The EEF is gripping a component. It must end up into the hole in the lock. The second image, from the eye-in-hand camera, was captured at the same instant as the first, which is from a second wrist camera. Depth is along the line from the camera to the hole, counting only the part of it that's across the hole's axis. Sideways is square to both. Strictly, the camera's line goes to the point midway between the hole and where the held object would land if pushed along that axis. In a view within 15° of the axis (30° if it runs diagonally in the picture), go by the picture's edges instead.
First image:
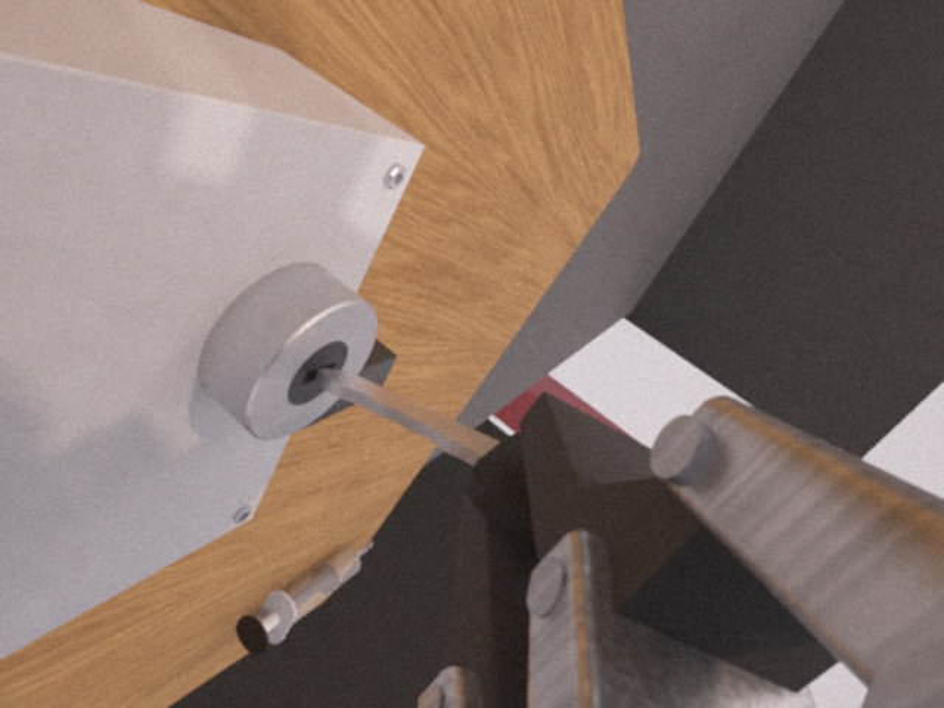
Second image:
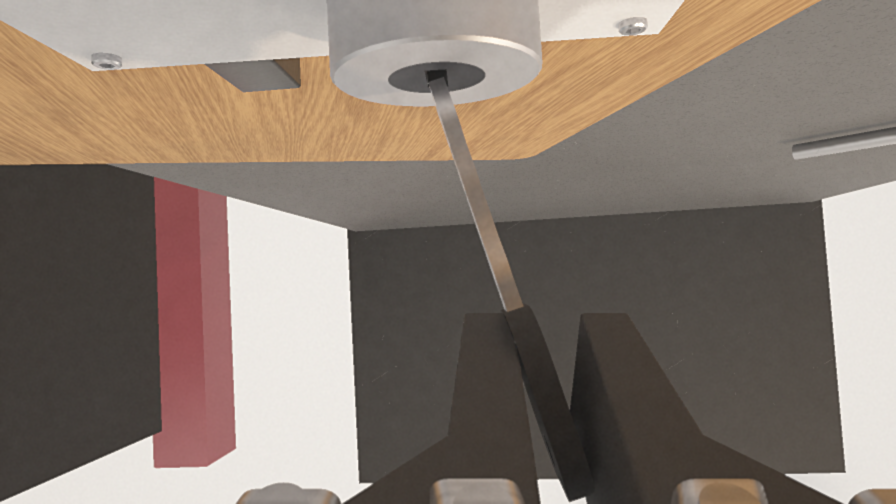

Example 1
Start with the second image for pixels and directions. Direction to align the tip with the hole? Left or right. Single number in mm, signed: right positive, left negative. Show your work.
Tip at (436, 81), hole at (436, 78)
Gap along the axis ≈ 0.4 mm
Pushed straight in, it lands at (436, 78)
Its miss has a component of 0.6 px left
Scale that way ≈ 8.03 px/mm
Offset = 0.6 / 8.03 = 0.1 mm
Answer: +0.1
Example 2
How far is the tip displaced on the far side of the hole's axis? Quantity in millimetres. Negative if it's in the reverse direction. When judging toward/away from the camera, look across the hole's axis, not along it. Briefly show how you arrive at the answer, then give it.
The second image: tip at (436, 81), hole at (436, 78)
The first image: tip at (320, 375), hole at (318, 373)
Let g be the gap along the axis, d the offset away from the second image's camera, and s the offset to the right in the second image
s ≈ -0.1 mm
In the second image it looks 0.4 mm out along the axis: 0.95 g + 0.3 d = 0.4
In the first image it looks 0.0 mm across the axis (down is positive): -0.56 d - 0.83 s = 0.0
Solving: g = 0.4 mm, d = 0.1 mm
Answer: +0.1
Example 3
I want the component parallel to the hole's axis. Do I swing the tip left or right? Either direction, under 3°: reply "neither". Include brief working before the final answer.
Tip at (436, 81)
50 mm back along its center line: (569, 469)
If it were straight, that would be at (459, 490)
The difference has a component of 110.7 px right
At about 8.32 px/mm, that's 110.7 / 8.32 = 13.3 mm
Its rear end leans asin(13.3 / 50) = 15° that way, so its tip points left
Answer: Right
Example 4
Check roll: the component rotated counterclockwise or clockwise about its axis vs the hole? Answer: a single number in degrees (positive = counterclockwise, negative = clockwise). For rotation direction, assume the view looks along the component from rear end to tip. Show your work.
Across its tip, its midline runs from (428, 84) to (444, 79)
Matched to the hole, that would run from (428, 84) to (444, 79)
So it's rolled about 0°
Answer: 0
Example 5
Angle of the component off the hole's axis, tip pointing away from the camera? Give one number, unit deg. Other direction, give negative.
+1
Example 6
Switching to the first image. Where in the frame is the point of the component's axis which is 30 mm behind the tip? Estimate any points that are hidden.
(493, 457)
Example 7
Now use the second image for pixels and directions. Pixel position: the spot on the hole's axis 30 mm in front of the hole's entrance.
(450, 320)
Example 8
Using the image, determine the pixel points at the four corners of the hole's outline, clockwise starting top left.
(424, 70), (446, 68), (448, 85), (427, 87)
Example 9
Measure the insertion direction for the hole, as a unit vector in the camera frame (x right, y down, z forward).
[-0.06, -1.00, 0.05]
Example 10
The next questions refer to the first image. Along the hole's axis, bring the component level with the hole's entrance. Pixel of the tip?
(318, 373)
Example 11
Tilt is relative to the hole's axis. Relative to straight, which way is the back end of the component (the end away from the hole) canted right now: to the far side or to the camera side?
Camera side
